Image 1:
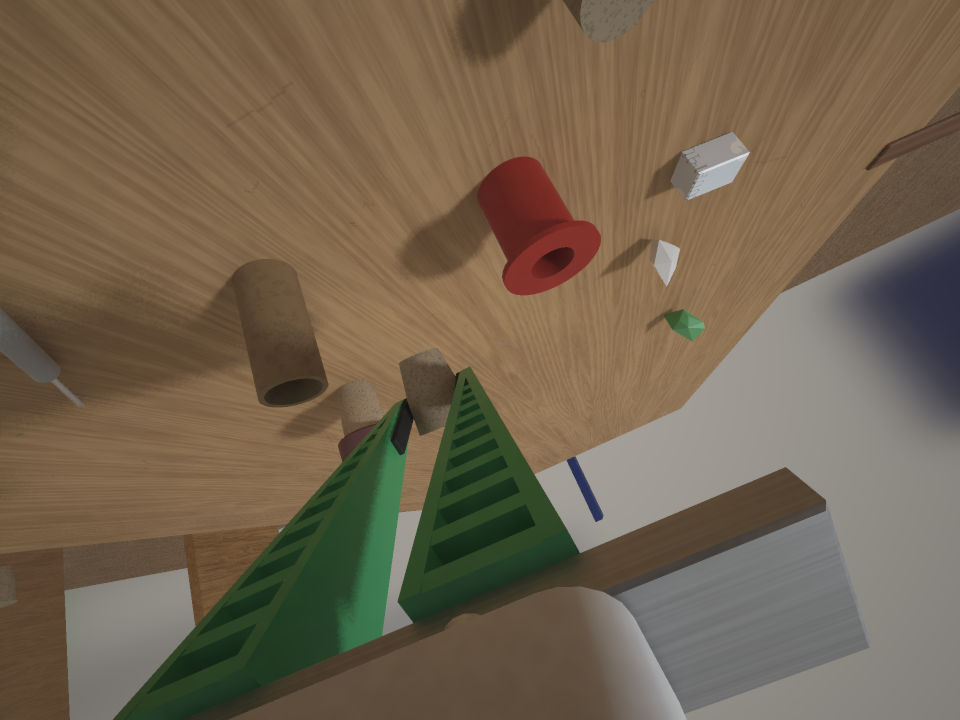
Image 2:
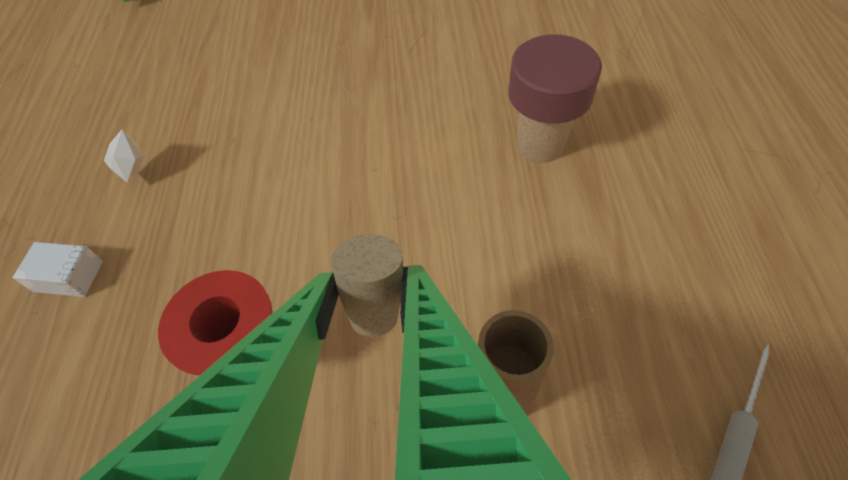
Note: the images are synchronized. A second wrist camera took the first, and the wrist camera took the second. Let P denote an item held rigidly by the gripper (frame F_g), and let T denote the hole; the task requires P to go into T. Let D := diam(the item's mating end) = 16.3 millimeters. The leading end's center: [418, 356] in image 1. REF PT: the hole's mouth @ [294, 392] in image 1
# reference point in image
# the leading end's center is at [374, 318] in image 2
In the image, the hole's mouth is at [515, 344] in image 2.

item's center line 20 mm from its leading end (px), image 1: [443, 417]
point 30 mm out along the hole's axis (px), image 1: [319, 488]
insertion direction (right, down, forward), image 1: [-0.37, -0.86, 0.36]
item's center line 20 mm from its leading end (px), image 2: [367, 263]
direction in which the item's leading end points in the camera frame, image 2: [0.02, 0.76, 0.65]
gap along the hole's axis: 3.6 mm
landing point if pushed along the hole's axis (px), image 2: [375, 323]
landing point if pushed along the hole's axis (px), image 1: [414, 346]

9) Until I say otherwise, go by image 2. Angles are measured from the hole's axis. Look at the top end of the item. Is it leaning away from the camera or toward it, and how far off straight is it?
Away from the camera, 17 degrees

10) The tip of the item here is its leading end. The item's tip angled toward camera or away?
toward

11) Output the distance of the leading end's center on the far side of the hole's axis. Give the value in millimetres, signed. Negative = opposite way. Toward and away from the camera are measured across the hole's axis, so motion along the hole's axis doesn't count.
+7.5

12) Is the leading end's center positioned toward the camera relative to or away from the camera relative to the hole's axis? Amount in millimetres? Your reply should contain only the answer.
away, 7.5 mm

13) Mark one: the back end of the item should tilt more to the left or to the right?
left

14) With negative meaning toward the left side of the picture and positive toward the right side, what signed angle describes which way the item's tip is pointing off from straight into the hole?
-2°

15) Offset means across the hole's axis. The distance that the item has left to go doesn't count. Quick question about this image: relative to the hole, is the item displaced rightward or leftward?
It's displaced leftward.

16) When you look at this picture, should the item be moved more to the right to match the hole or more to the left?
right
